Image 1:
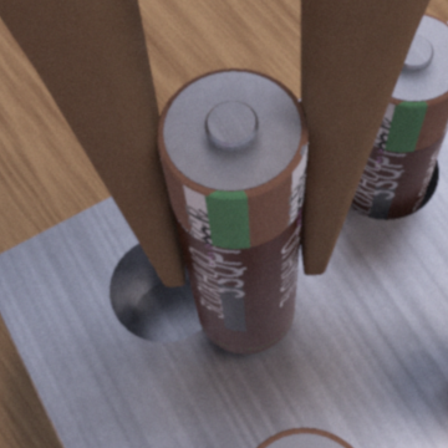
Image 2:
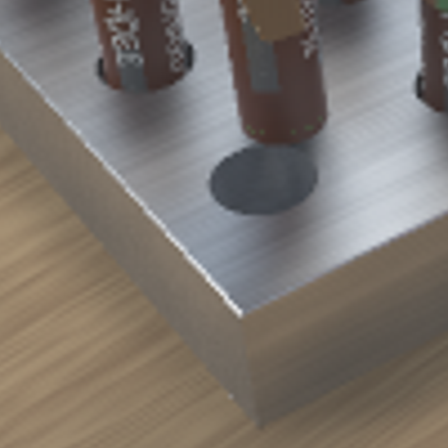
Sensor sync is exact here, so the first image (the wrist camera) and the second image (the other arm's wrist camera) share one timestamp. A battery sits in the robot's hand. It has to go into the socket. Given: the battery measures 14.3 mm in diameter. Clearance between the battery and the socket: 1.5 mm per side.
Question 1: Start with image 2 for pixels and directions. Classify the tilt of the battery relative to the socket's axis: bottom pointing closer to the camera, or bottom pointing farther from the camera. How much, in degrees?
0 deg
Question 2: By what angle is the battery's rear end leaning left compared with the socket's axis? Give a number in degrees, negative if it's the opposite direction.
+1
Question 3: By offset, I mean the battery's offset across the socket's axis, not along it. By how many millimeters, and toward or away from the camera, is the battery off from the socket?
12.0 mm away from the camera.
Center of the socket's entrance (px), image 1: [165, 287]
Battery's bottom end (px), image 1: [246, 307]
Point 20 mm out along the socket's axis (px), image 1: [147, 235]
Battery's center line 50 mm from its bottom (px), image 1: [232, 129]
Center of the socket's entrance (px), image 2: [263, 179]
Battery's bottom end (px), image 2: [284, 119]
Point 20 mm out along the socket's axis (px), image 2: [249, 76]
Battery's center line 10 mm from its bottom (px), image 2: [277, 68]
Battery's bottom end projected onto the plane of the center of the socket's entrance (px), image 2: [285, 128]
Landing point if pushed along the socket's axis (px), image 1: [246, 311]
